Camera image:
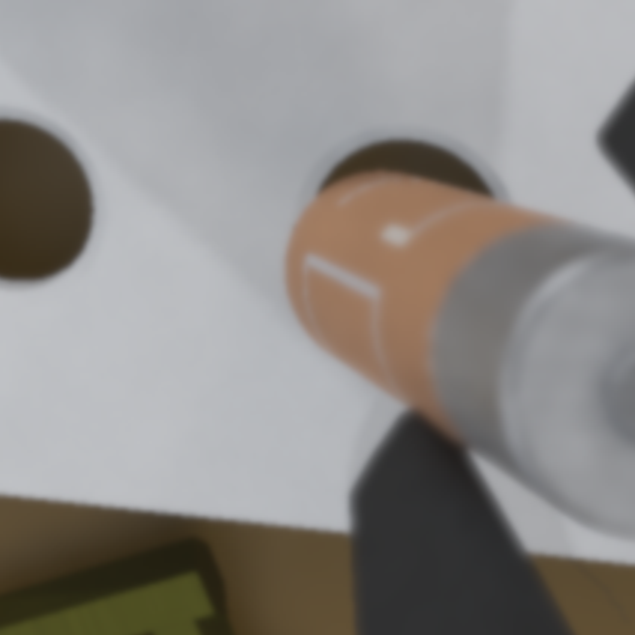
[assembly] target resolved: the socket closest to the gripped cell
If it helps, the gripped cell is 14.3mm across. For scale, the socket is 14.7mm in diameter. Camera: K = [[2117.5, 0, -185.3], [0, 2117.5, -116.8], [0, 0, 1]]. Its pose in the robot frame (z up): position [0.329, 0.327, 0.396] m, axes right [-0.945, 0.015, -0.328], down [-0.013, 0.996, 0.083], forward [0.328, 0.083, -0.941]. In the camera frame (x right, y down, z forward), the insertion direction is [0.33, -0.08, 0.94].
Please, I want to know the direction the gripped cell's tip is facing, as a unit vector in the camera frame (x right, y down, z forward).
[0.00, 0.06, 1.00]
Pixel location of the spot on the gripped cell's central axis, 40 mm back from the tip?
(577, 361)
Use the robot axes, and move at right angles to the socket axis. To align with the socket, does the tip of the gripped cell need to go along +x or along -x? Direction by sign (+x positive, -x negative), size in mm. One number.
-0.8
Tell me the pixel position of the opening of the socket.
(404, 234)
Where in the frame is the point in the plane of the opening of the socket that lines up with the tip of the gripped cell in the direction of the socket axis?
(394, 226)
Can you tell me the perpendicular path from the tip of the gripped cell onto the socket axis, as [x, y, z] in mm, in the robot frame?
[-0.8, 0.5, 0.0]
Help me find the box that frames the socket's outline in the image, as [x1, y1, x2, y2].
[309, 142, 502, 326]
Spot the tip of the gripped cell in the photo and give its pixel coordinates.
(381, 270)
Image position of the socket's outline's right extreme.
(503, 242)
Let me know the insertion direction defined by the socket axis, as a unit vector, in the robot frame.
[0.00, 0.00, -1.00]
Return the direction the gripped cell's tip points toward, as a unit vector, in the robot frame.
[0.32, 0.14, -0.94]
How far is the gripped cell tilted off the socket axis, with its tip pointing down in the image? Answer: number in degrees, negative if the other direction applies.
9
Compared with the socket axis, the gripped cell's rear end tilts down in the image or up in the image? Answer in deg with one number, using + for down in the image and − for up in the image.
-9
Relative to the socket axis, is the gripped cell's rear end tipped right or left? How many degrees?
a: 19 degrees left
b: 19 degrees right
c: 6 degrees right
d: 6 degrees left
b
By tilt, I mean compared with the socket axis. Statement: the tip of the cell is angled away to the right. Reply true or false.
false
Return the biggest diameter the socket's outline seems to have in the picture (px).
197 px
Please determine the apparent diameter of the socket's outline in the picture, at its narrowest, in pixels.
181 px
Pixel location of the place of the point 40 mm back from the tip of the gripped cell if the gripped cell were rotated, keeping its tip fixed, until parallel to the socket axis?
(325, 457)
